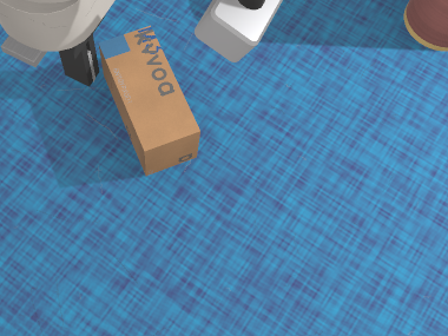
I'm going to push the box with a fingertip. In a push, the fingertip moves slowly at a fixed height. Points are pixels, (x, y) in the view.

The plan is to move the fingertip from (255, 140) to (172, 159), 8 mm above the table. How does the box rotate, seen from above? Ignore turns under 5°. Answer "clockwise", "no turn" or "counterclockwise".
clockwise
